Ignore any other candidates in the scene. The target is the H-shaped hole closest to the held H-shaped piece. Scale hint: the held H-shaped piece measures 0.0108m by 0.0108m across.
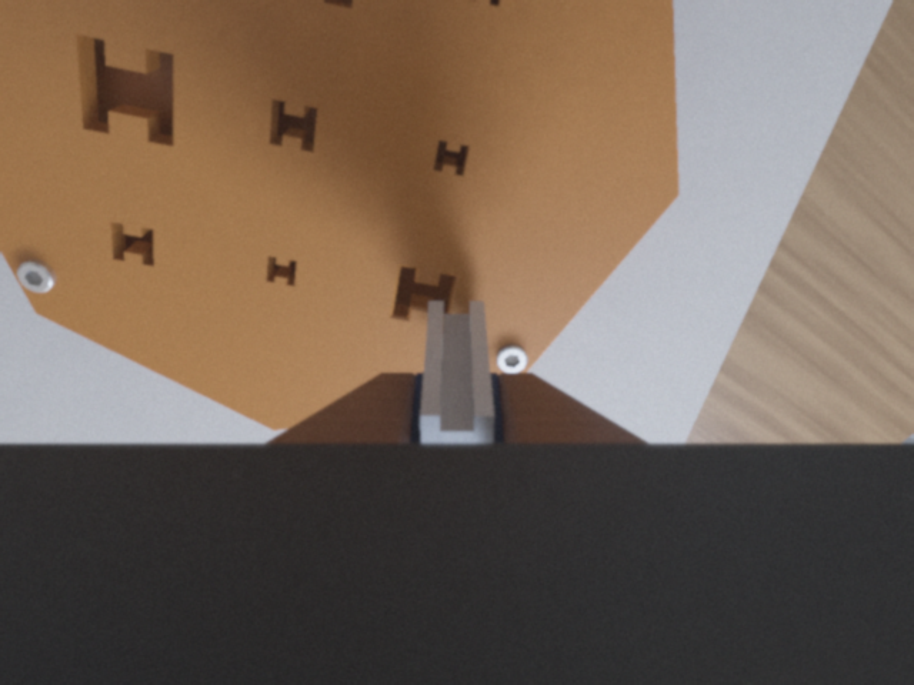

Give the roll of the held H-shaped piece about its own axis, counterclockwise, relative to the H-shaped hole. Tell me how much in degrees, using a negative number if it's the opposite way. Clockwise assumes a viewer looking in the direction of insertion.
12
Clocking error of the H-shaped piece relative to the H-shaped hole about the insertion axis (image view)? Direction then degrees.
CCW 12 deg
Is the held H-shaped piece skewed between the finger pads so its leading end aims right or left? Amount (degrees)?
0°
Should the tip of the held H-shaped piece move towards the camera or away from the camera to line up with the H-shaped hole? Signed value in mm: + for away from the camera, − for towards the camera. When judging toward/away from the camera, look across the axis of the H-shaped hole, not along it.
-4.1
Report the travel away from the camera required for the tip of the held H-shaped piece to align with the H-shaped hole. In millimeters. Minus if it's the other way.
-4.1
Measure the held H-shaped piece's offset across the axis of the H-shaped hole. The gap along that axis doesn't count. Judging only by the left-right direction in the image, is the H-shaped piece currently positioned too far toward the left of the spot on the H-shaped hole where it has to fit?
No
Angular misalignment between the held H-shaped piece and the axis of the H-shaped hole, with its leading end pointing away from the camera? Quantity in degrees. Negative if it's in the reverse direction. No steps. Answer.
0
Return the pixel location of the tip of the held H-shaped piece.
(456, 325)
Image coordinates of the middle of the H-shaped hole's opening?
(423, 297)
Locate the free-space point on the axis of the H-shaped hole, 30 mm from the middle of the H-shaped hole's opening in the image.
(416, 378)
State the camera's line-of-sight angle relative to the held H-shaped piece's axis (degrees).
29°
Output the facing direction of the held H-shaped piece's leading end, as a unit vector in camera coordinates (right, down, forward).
[0.00, -0.50, 0.87]
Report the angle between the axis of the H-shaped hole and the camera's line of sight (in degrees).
26°
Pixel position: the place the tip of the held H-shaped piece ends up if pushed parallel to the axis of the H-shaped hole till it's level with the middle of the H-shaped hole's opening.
(456, 316)
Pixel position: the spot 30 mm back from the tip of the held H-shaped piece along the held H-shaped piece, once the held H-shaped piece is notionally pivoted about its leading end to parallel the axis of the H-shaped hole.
(457, 414)
